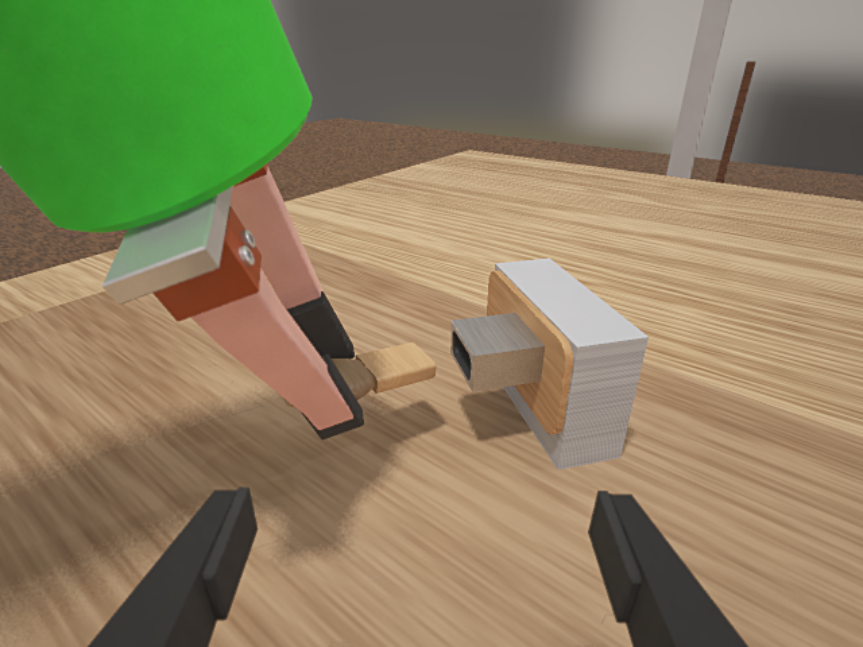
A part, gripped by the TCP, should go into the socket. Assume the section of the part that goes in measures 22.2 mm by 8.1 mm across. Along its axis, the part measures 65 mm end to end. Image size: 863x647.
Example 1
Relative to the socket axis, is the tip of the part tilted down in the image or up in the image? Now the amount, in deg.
Up, 5 degrees
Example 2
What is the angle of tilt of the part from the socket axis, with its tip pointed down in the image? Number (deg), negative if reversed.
-5
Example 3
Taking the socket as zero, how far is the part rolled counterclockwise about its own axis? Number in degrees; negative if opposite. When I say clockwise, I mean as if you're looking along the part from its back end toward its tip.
-1
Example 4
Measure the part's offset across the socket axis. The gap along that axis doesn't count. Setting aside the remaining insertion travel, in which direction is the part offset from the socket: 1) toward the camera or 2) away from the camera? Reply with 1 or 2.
2
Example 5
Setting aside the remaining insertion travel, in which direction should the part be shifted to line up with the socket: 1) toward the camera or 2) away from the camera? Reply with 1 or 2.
1
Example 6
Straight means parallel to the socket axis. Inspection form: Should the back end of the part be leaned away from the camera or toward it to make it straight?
The back end should be leaned 17° away from the camera.
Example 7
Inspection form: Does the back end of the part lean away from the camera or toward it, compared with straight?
The back end leans 17° toward the camera.
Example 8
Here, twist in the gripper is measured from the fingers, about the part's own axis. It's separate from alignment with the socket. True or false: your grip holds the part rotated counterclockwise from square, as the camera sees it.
True
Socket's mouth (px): x=461, y=354
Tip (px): x=423, y=359
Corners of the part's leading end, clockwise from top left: x=412, y=341, x=436, y=363, x=435, y=378, x=411, y=355
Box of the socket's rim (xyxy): [452, 333, 470, 377]
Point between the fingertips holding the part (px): x=338, y=388
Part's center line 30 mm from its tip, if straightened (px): x=358, y=368
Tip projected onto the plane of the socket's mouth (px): x=454, y=355
